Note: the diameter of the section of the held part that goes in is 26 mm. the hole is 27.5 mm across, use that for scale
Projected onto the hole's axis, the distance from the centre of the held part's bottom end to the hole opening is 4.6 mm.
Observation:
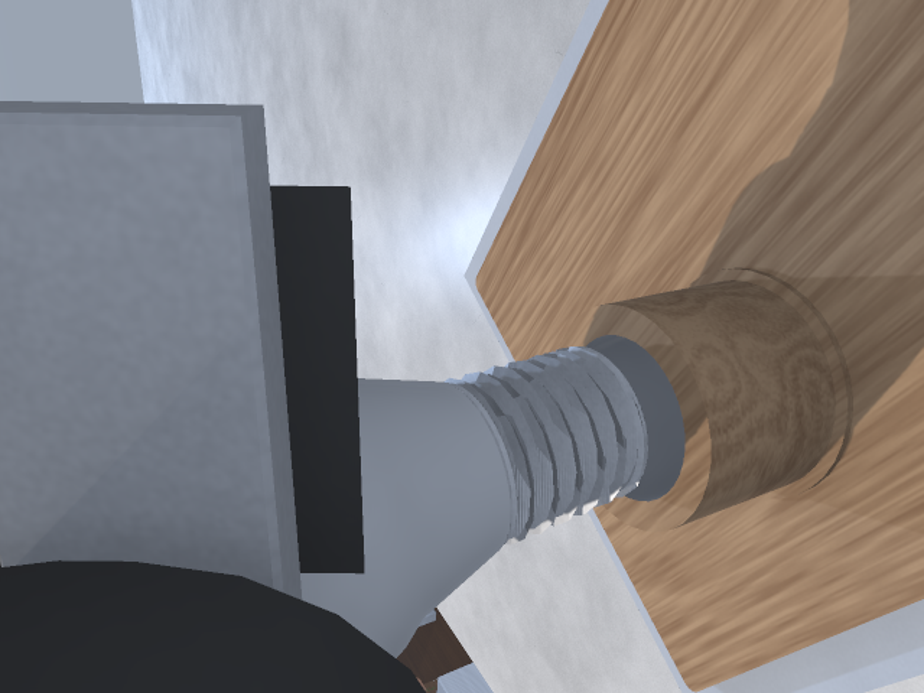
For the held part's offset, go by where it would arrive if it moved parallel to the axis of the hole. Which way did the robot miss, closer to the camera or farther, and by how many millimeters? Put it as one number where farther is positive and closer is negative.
+1.2 mm

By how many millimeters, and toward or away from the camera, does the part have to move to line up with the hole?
1.2 mm toward the camera.
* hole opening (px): (622, 418)
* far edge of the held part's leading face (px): (555, 431)
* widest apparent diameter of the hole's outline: 172 px
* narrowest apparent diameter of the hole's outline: 105 px
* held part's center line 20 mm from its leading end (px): (492, 456)
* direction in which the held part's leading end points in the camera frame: [0.85, -0.22, 0.48]
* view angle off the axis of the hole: 53°
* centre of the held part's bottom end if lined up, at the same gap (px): (600, 424)
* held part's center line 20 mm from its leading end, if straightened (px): (488, 450)
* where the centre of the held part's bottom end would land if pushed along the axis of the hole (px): (616, 414)
